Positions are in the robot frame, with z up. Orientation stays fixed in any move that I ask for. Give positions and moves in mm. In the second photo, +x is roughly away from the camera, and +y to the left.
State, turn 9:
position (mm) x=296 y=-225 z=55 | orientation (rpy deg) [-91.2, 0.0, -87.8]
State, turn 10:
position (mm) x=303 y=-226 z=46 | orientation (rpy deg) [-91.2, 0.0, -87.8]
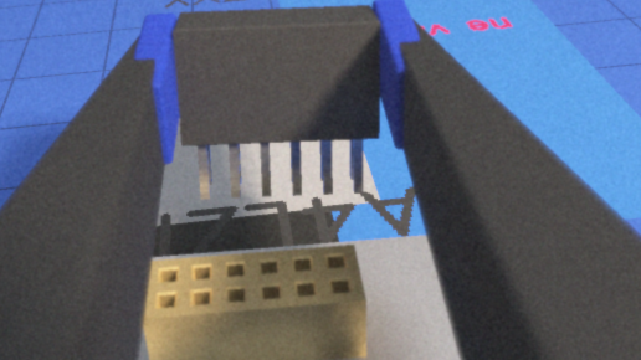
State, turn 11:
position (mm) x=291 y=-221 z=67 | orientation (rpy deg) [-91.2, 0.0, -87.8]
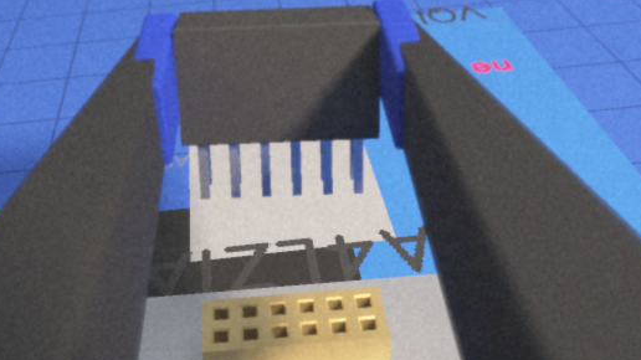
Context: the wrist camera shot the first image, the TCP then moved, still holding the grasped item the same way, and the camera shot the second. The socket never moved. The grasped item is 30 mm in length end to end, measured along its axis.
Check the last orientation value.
[-91.2, 0.0, -87.8]
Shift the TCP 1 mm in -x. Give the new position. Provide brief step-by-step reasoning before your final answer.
Now at x=291 y=-221 z=67
Move by x=-1 y=0 z=0
x: 291 - 1 = 290
y: -221 + 0 = -221
z: 67 + 0 = 67
Answer: x=290 y=-221 z=67
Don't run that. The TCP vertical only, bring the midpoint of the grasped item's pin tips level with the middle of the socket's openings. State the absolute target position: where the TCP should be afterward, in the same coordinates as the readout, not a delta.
x=291 y=-221 z=44
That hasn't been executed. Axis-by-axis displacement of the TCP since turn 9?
x=-5 y=4 z=12
